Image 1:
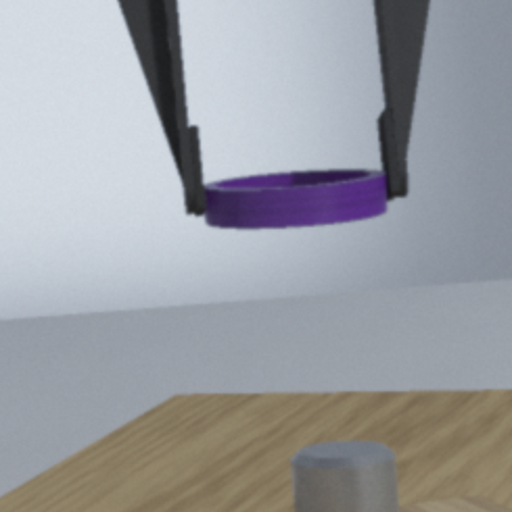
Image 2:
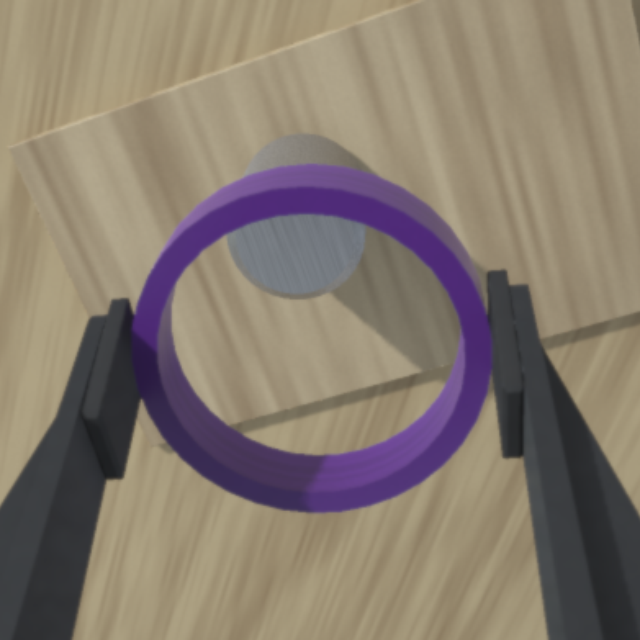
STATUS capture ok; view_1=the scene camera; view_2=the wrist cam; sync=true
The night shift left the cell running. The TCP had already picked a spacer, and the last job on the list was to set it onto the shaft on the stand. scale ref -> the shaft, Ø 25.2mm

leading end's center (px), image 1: (295, 217)
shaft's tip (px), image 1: (342, 449)
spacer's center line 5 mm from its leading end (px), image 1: (294, 197)
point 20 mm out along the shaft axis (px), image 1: (336, 369)
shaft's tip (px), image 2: (294, 239)
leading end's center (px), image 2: (314, 330)
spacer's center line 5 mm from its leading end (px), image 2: (311, 347)
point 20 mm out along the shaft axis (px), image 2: (285, 281)
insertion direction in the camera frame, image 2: [0.07, -0.48, 0.88]
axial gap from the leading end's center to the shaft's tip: 59.1 mm
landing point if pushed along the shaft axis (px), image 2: (334, 189)
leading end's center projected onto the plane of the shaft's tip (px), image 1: (313, 458)

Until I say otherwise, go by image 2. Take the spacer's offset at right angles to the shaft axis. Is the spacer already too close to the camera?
Yes

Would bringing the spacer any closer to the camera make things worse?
Yes

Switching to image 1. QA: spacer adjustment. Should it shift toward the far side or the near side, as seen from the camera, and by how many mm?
Far side, 9.3 mm

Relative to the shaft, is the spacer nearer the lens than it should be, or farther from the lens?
Nearer
